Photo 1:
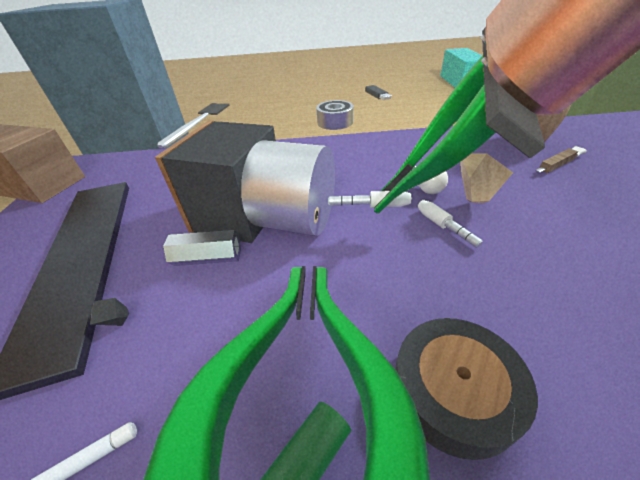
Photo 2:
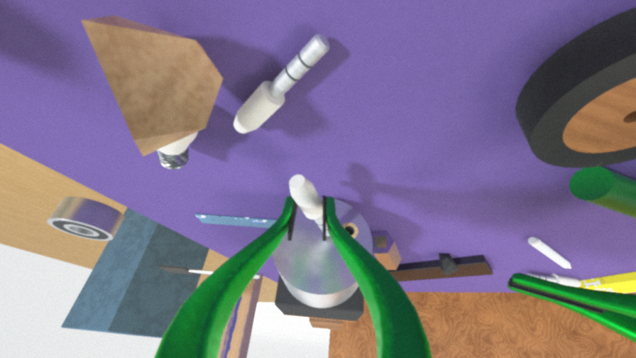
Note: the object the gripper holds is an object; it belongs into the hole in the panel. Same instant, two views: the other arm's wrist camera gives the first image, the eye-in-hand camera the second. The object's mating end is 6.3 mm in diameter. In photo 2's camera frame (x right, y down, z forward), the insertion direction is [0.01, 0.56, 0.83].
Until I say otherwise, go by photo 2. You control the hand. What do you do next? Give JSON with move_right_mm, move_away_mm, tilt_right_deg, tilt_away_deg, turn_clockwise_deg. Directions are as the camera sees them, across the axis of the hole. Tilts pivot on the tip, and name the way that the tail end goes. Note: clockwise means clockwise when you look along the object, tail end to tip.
{"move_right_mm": 12.6, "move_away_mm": 4.7, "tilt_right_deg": 15, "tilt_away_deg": 2, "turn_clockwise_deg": 0}
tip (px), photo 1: [328, 201]
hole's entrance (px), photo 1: [316, 215]
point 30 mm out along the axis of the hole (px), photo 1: [359, 221]
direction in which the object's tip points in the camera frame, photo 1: [-1.00, 0.02, 0.07]
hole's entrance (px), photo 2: [349, 230]
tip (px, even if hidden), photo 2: [328, 231]
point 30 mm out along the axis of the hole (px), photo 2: [353, 208]
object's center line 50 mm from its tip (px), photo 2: [302, 189]
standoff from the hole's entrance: 4.8 mm
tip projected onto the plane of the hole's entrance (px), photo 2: [328, 234]
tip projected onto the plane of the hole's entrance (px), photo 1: [321, 200]
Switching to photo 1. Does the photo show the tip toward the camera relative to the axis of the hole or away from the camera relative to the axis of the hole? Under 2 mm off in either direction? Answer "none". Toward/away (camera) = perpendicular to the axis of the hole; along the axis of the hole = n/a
away
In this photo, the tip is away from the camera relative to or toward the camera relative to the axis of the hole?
away
